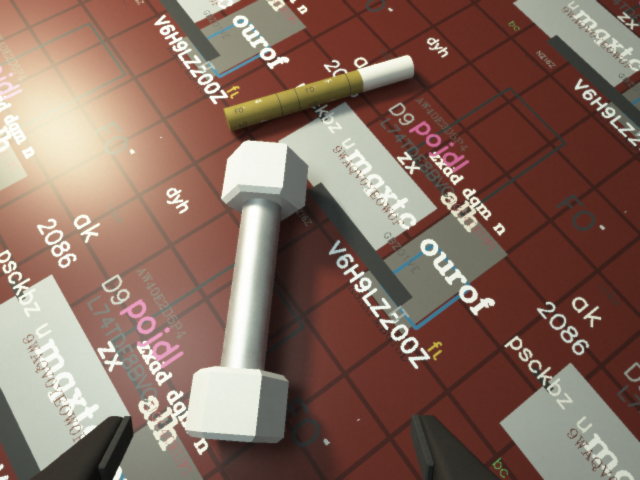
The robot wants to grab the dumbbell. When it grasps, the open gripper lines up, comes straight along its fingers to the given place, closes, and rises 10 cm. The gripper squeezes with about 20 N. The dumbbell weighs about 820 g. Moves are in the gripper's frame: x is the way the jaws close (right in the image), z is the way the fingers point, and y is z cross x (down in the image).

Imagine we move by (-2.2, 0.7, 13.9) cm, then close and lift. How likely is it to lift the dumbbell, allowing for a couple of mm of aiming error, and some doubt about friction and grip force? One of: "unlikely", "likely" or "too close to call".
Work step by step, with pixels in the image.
Open fingertips: (173, 276) and (326, 277)
Their height above the table: 1.9 cm
Way in: clear.
The fingers overlap it by 2.4 cm from their tips.
Width at the pads: 2.4 cm
Once gripped, the pads press on it about 5° from head-on.
Weight: about 820 g
Center of mass: (252, 284)
The pads can hold that.
Answer: likely
